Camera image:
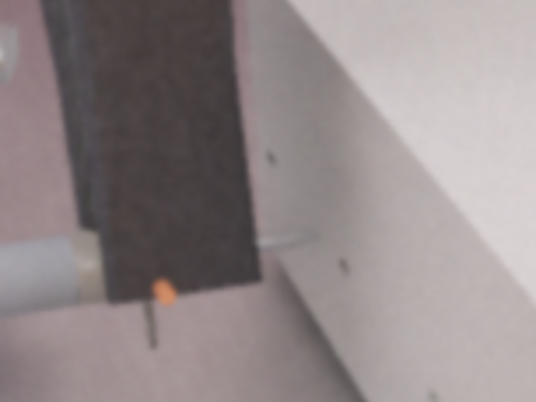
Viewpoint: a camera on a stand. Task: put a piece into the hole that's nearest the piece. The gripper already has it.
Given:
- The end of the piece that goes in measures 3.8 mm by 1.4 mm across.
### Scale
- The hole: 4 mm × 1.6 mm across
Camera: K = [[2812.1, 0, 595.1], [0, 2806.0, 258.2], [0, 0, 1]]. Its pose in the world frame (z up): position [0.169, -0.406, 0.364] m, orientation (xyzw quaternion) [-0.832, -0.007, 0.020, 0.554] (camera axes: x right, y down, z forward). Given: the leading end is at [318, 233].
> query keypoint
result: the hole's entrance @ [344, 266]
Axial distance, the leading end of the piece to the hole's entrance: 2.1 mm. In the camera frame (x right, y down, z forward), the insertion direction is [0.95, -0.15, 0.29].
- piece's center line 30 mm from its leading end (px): [29, 277]
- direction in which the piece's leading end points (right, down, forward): [0.95, -0.15, 0.28]
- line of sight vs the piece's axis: 79°
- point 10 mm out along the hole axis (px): [250, 280]
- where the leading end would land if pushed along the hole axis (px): [338, 230]
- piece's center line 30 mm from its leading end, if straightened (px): [29, 275]
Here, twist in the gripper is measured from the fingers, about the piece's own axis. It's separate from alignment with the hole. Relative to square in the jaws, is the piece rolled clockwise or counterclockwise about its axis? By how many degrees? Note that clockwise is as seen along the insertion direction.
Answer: Can't tell exactly from this view: somewhere between 41° clockwise and 4° counterclockwise. A closer look or another angle would help.
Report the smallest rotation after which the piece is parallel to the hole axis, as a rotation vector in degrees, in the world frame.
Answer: [0, 0, 0]
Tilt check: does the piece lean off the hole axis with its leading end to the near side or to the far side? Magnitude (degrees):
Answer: 0°
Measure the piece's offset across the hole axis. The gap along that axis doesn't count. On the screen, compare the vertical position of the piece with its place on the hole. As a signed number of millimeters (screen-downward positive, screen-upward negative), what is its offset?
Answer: -3.8 mm
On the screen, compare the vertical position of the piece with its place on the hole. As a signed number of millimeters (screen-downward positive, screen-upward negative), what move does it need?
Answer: +3.8 mm
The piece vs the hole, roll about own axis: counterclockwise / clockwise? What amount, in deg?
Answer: Unclear from this view: probably between 24° clockwise and 21° counterclockwise. A closer look or another angle would help.
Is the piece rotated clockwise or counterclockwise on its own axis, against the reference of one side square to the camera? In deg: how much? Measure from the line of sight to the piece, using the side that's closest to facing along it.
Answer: Can't tell exactly from this view: probably between 37° clockwise and 8° counterclockwise. A closer look or another angle would help.
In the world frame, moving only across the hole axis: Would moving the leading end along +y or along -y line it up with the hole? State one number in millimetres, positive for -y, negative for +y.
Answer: 1.5
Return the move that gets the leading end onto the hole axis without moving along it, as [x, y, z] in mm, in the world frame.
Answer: [0.6, -1.5, -3.5]
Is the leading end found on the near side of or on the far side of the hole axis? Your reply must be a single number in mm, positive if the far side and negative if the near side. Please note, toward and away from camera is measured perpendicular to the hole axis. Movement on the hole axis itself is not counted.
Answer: 0.1
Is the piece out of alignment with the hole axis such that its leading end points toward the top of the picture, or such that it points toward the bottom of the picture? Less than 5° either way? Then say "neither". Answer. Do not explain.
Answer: neither
